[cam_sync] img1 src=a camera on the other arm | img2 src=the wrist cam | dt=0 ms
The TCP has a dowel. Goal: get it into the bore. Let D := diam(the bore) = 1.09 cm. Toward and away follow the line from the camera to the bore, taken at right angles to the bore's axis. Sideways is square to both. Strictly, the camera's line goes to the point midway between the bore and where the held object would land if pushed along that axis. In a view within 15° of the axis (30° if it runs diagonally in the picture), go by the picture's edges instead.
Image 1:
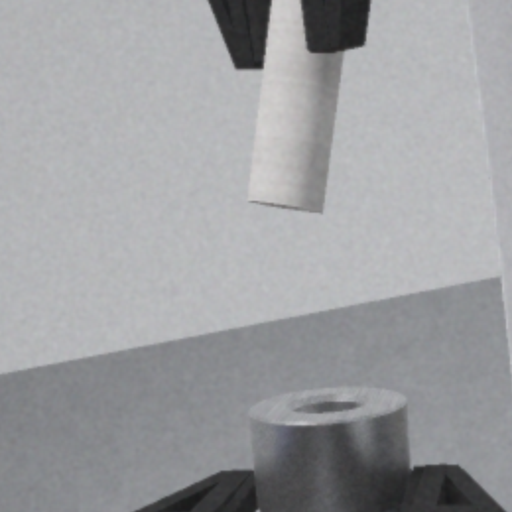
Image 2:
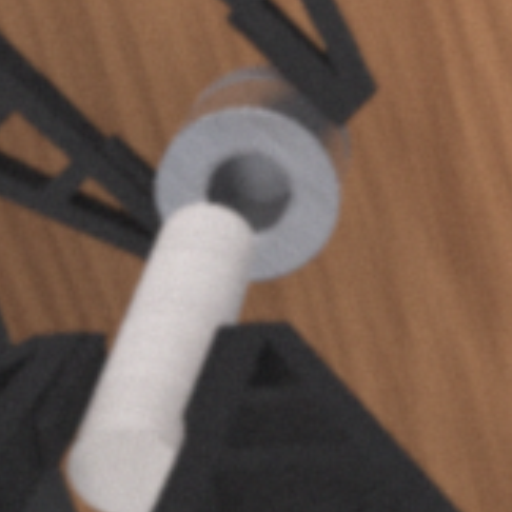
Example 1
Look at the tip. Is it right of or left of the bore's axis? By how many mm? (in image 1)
4.0 mm left
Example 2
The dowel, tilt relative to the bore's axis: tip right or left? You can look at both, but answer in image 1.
Left
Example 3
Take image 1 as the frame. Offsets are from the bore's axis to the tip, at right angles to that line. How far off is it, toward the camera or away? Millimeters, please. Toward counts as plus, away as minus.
+2.6 mm
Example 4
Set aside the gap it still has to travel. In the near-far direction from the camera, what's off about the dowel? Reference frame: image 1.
It's too near the camera.
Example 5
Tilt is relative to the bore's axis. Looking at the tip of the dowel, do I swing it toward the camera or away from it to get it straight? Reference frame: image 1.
Away
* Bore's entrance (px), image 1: (328, 403)
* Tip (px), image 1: (285, 207)
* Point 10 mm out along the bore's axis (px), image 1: (323, 337)
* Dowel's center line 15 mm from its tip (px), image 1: (299, 99)
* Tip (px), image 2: (208, 245)
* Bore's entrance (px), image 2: (247, 197)
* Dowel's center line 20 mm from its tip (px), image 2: (168, 356)
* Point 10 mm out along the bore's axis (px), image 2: (236, 224)
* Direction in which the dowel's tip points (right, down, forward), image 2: [0.07, -0.49, 0.87]
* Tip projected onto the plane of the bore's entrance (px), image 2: (244, 162)
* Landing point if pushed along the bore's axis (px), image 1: (301, 408)
